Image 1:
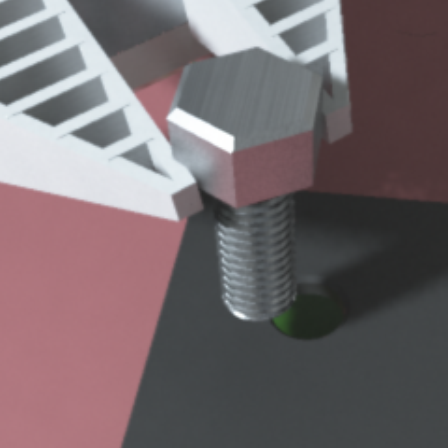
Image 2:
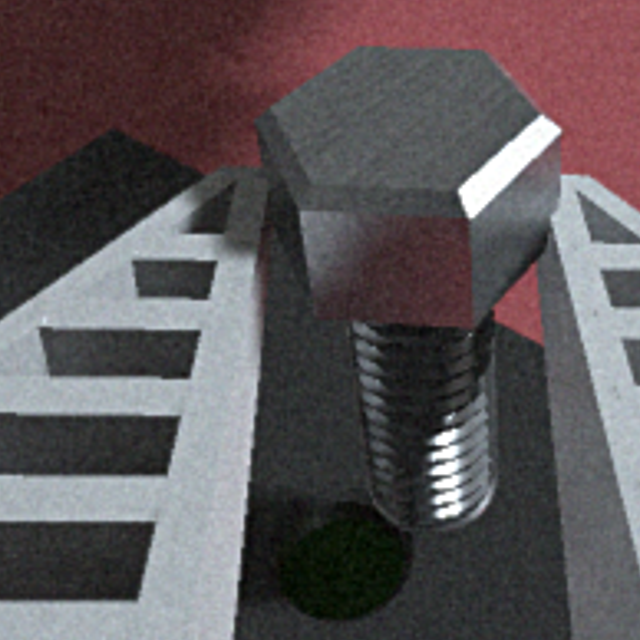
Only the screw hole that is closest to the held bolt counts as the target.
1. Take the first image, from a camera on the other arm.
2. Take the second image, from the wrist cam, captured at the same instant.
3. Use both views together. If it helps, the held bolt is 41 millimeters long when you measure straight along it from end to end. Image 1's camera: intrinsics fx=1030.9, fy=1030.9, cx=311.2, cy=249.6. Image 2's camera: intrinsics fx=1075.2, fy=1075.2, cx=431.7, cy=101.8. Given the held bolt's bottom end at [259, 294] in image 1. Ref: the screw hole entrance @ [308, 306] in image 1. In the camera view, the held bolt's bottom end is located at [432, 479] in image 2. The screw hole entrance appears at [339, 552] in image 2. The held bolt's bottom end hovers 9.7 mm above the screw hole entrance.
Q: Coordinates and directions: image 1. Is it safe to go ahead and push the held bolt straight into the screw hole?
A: Not yet. Move the held bolt 7.9 mm to the right and 5.0 mm away from the viewer. Then slide it straight in.
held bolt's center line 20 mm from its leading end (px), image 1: [253, 204]
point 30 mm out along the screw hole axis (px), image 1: [306, 177]
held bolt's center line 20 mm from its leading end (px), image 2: [420, 324]
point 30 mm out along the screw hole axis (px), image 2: [302, 334]
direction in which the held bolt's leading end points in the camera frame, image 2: [0.05, 0.82, 0.57]
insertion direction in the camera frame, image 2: [0.05, 0.82, 0.57]
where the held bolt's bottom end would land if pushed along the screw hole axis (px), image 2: [436, 541]
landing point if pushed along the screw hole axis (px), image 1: [261, 332]
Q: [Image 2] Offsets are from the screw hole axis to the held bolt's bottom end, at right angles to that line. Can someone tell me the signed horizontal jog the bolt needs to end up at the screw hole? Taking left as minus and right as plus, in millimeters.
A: -9.3 mm
